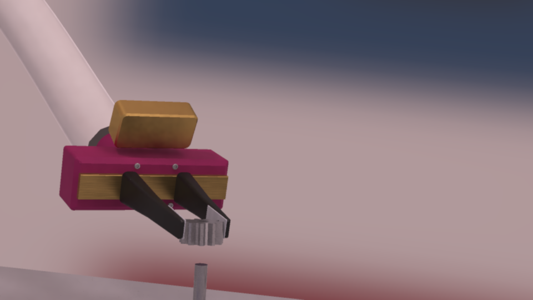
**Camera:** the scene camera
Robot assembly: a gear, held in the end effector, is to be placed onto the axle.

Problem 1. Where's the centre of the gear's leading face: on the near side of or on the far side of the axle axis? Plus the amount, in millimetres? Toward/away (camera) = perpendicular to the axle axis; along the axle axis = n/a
Hard to tell from this view: probably between 8 mm to the near side and 8 mm to the far side. A closer look or another angle would help.
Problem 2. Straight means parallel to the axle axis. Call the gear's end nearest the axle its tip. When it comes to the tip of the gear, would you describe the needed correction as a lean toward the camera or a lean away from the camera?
Away
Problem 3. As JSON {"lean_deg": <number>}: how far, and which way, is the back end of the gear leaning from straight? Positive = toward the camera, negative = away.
{"lean_deg": -2.0}
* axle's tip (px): (201, 264)
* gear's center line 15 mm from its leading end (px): (201, 223)
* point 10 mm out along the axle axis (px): (201, 251)
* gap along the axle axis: 16 mm
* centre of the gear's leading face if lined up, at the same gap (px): (202, 243)
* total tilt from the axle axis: 2.4°
